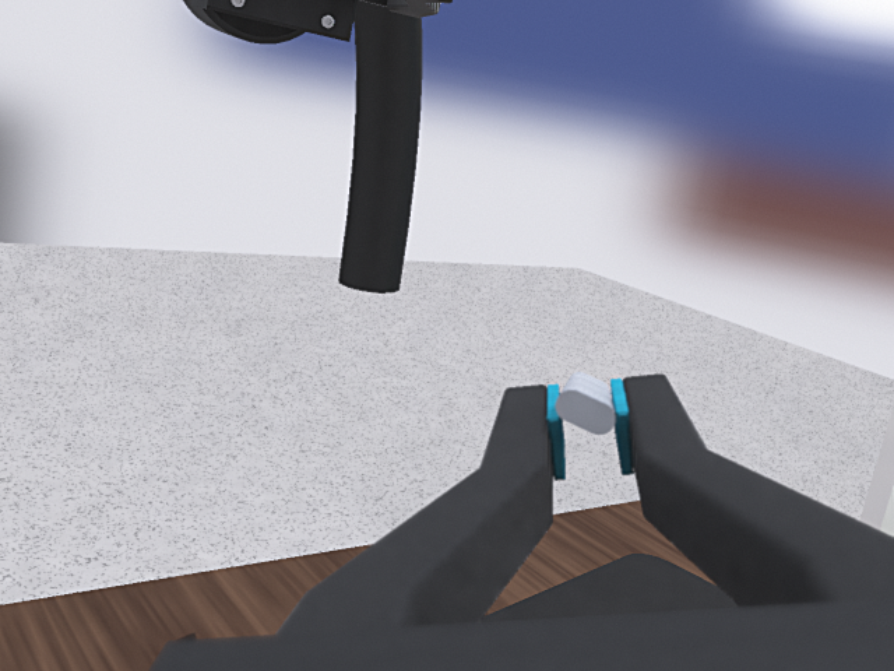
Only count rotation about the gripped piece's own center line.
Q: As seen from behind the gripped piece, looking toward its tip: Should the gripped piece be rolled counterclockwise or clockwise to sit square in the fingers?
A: Counterclockwise
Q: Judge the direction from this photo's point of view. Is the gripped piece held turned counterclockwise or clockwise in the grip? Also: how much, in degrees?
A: Clockwise, 30.4°
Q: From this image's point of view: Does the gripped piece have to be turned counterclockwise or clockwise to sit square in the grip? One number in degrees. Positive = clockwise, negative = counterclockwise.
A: -30.4
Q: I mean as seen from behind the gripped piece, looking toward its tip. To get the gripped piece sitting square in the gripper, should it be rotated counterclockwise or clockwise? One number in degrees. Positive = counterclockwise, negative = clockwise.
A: 30.4
